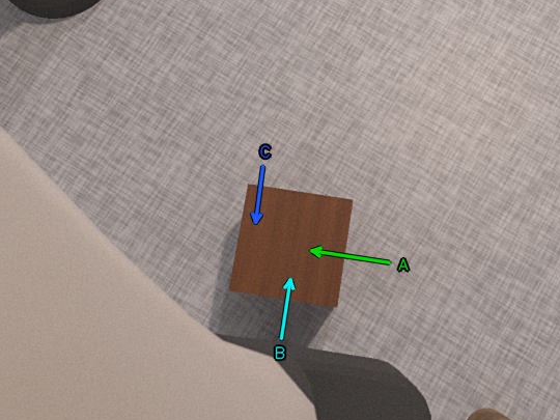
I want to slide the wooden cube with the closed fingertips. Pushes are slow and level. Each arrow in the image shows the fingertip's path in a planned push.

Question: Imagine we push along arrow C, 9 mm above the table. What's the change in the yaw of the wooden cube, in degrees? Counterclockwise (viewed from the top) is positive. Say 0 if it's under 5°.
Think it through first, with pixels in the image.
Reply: The push goes from (263, 166) to (255, 222).
In the image, it goes mostly down.
The center of mass is at (294, 248).
The push's line passes left of the center of mass.
Pushing down, left of the center of mass, turns it counterclockwise.
Answer: 19
